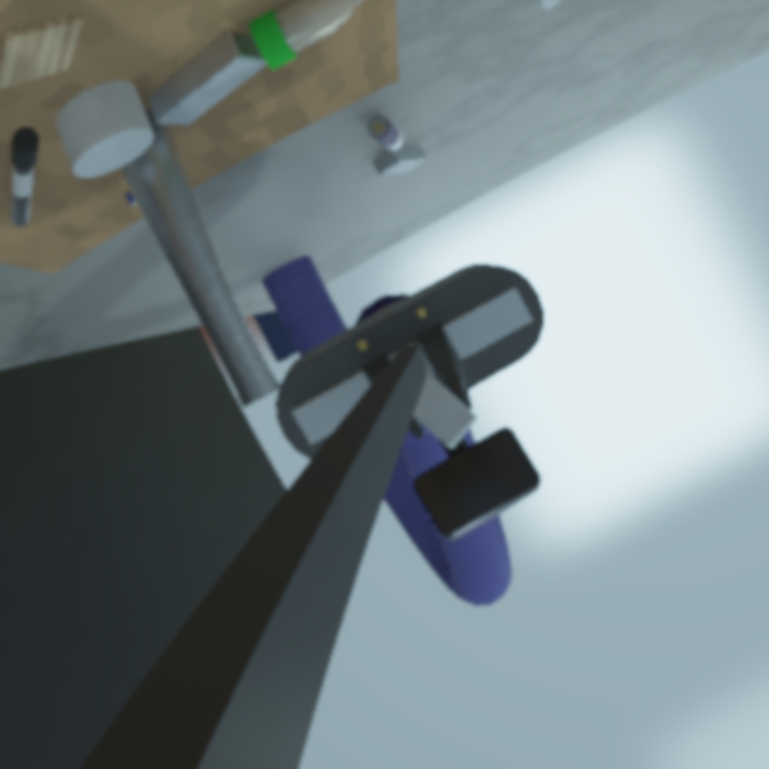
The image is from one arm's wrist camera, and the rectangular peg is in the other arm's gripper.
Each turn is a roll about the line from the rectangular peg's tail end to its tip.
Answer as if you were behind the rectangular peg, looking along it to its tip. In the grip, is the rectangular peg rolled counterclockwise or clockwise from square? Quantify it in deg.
clockwise, 20°

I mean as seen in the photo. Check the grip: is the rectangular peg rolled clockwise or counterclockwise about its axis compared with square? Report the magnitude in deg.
counterclockwise, 20°
